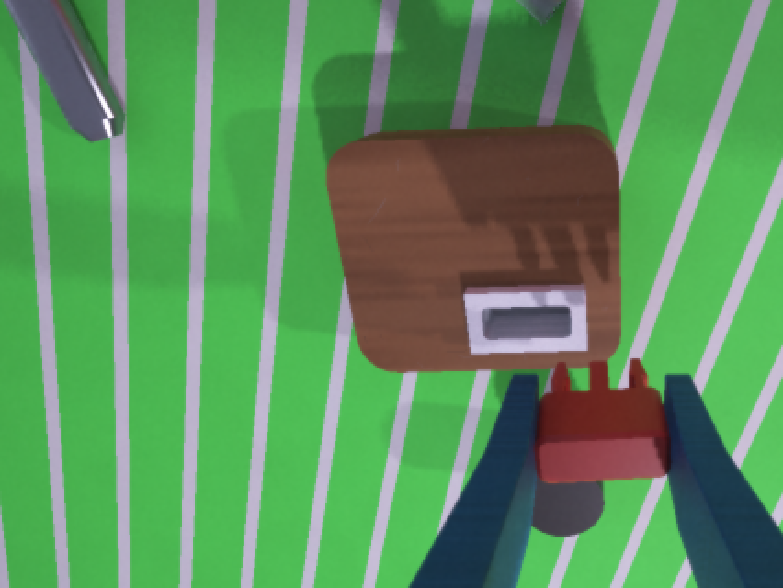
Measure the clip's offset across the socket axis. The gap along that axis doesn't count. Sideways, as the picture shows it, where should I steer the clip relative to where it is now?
Further left
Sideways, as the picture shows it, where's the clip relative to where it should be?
Too far right
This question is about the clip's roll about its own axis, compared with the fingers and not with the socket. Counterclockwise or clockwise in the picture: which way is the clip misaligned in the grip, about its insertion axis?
counterclockwise
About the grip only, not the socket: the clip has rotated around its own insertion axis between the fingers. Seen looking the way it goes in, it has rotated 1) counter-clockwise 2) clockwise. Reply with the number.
1
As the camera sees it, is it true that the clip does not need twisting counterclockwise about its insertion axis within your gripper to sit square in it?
Yes
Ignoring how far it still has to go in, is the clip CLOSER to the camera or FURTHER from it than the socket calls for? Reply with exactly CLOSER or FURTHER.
FURTHER
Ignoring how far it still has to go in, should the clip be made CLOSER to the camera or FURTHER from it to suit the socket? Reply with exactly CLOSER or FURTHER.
CLOSER
